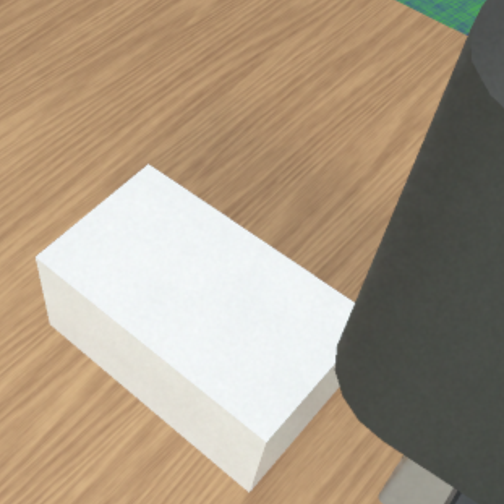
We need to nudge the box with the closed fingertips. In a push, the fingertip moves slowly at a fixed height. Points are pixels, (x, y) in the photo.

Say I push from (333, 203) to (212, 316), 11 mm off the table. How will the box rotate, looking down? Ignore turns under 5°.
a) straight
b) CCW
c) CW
a
